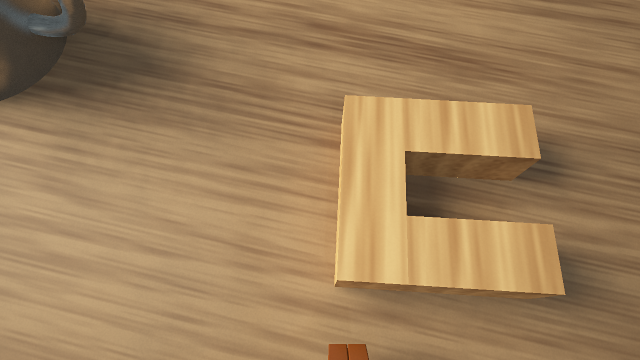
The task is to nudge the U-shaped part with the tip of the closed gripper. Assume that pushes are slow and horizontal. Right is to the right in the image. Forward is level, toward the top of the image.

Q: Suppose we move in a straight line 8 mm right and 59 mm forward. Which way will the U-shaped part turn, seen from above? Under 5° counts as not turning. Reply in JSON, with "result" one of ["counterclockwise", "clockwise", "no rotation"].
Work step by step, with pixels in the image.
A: The push goes from (346, 357) to (360, 201).
In the image, it goes mostly up.
The center of mass is at (424, 194). Projected to the push's height, it's at (429, 188).
The push's line passes left of the center of mass.
Pushing up, left of the center of mass, turns it clockwise.
Answer: {"result": "clockwise"}
